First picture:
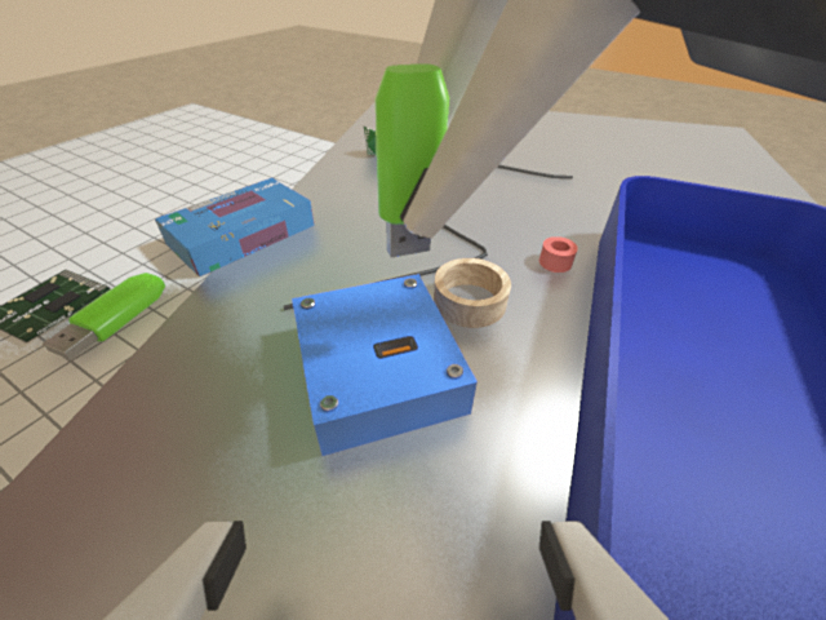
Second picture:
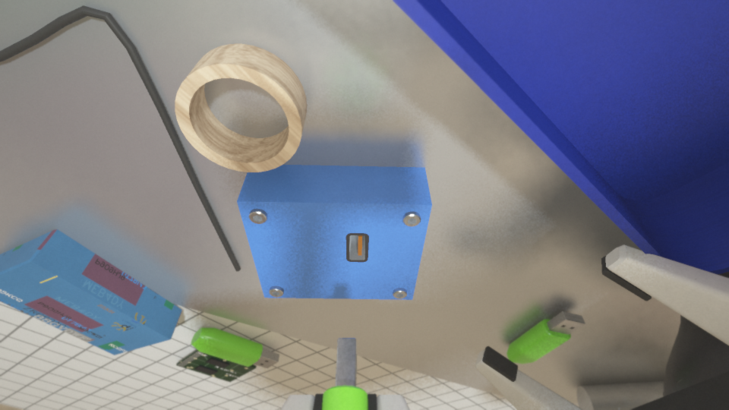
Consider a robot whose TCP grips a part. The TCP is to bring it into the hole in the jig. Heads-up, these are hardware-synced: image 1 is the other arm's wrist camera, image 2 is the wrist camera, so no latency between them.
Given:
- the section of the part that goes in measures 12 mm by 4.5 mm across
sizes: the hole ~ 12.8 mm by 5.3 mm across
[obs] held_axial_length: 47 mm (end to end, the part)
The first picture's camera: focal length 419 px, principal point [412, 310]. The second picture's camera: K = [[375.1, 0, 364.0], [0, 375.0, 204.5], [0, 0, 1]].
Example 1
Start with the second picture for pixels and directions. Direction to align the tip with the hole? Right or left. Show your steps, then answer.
Tip at [347, 349], hole at [357, 248]
Gap along the axis ≈ 37.3 mm
Pushed straight in, it lands at [351, 238]
Its miss has a component of 6.2 px left
Scale that way ≈ 3.03 px/mm
Offset = 6.2 / 3.03 = 2.0 mm
Final answer: Right
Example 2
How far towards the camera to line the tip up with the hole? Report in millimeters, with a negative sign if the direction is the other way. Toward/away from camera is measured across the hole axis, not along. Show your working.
The second picture: tip at [347, 349], hole at [357, 248]
The first picture: tip at [408, 250], hole at [395, 346]
Let g be the gap along the axis, d the offset away from the second picture's camera, and s the offset to the right in the second picture
s ≈ -2.0 mm
In the second picture it looks 25.5 mm out along the axis: 0.77 g + 0.64 d + 0.01 s = 25.5
In the first picture it looks 4.3 mm across the axis (right is positive): -0.97 d + 0.26 s = 4.3
Solving: g = 37.3 mm, d = -5.0 mm
Final answer: -5.0
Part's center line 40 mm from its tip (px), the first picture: [412, 101]
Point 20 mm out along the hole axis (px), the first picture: [394, 303]
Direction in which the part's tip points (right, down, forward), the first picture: [-0.03, 0.74, 0.67]
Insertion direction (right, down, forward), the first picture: [-0.01, 0.73, 0.68]
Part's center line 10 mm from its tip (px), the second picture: [346, 390]
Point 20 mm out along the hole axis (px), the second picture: [356, 300]
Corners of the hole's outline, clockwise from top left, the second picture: [349, 235], [365, 235], [364, 260], [349, 259]
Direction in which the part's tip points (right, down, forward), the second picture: [0.00, -0.68, 0.73]
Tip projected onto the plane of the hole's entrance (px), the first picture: [407, 339]
